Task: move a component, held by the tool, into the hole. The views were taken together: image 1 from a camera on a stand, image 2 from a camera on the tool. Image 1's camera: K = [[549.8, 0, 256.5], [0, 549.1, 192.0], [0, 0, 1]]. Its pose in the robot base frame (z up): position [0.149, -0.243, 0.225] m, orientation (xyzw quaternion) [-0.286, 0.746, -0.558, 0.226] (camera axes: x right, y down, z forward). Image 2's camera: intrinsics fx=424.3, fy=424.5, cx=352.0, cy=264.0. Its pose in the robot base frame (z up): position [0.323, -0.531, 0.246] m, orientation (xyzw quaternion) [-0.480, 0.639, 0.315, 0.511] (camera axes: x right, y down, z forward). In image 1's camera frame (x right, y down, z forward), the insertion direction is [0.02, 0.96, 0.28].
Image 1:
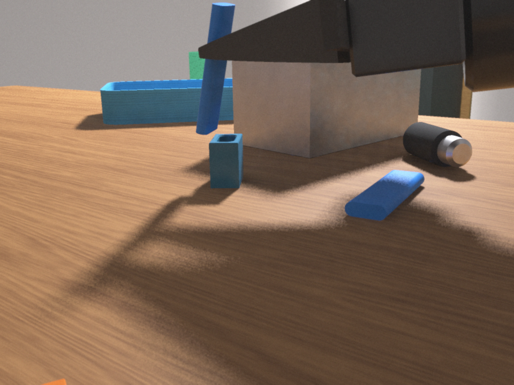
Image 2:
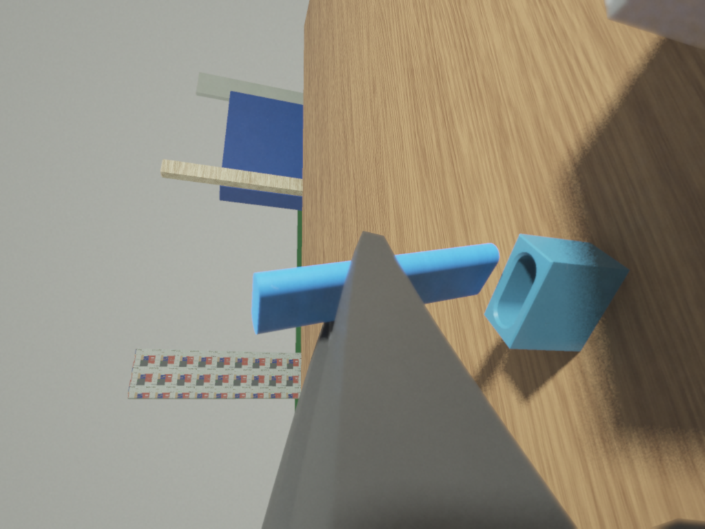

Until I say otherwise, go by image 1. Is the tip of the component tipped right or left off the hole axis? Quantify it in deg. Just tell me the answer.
10° left
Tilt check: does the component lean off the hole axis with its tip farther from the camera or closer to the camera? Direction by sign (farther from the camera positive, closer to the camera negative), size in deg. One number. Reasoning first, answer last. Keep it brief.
If it were straight, the component would be seen about 81° from end-on
It's seen about 72° from end-on
Its back end leans 81 - 72 = 9° closer to the camera, so its tip points farther from the camera
So: 9
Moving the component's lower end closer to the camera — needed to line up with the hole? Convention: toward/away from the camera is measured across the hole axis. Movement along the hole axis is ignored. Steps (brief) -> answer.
Image 1: tip at [206, 130], hole at [226, 138]
Image 2: tip at [482, 270], hole at [513, 291]
Let g be the gap along the axis, d the offset away from image 1's camera, and s the offset to the right in image 1
s ≈ -10.0 mm
In image 1 it looks 4.4 mm out along the axis: 0.98 g + 0.18 d = 4.4
In image 2 it looks -5.2 mm across the axis (down is positive): -0.92 d + 0.4 s = -5.2
Solving: g = 4.3 mm, d = 1.3 mm
So: Yes
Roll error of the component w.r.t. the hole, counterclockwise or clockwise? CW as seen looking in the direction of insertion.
Clockwise
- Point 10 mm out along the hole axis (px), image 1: [225, 119]
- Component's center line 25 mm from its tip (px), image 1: [213, 83]
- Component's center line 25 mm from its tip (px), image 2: [404, 282]
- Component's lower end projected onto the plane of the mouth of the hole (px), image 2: [495, 271]
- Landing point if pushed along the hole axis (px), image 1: [207, 138]
